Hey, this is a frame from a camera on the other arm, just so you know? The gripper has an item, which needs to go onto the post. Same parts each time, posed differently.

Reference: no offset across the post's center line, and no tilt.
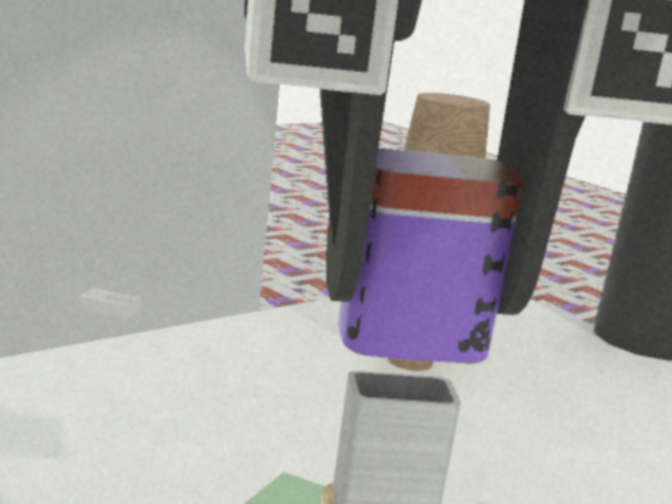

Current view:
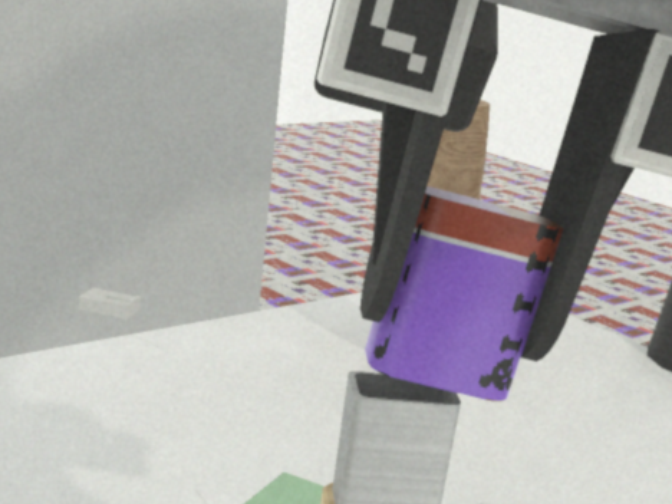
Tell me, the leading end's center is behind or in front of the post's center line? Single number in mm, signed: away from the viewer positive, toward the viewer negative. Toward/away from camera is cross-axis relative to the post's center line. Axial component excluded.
+1.7
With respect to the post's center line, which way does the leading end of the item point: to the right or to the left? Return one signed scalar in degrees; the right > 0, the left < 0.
-7
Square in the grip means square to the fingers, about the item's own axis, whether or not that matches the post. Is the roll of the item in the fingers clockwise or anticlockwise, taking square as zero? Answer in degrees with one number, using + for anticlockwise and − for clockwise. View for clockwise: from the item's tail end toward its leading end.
0
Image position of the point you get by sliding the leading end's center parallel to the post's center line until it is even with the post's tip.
[431, 387]

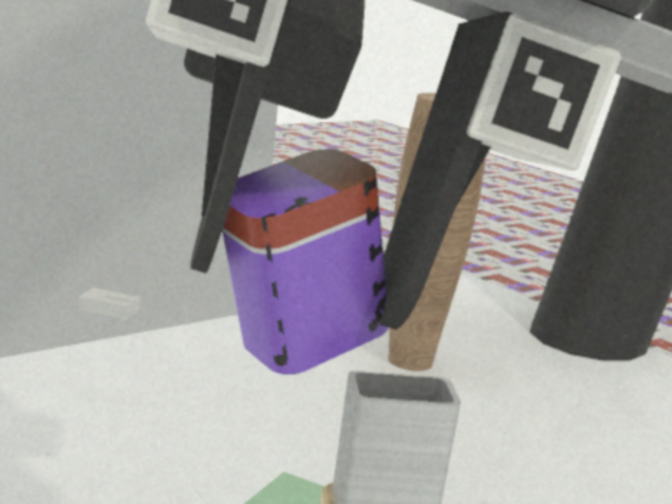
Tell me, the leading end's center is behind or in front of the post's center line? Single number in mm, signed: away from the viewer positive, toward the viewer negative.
+8.4
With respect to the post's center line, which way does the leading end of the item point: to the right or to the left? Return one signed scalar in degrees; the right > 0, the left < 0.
+12
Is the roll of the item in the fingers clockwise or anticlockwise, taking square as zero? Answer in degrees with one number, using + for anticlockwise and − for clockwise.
+33
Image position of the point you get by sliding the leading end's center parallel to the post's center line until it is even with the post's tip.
[313, 354]

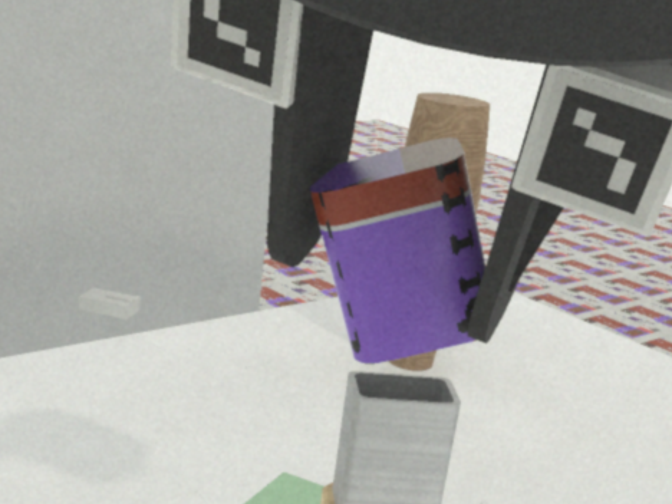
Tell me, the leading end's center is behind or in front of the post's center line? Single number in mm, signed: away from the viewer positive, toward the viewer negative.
+3.2
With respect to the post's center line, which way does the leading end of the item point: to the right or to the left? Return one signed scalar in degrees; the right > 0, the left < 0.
+20
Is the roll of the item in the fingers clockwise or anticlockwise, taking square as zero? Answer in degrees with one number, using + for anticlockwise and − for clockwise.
+23
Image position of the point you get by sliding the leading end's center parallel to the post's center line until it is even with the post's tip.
[414, 381]

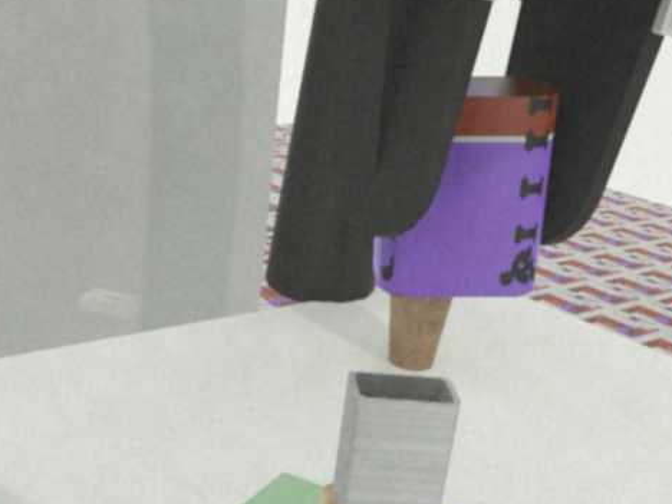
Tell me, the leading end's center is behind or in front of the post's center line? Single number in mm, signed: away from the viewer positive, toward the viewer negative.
-3.3
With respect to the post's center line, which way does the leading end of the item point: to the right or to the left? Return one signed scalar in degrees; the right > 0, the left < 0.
+5
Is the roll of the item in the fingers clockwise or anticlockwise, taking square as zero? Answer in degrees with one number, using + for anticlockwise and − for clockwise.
-27
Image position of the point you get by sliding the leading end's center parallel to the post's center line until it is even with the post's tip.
[429, 400]
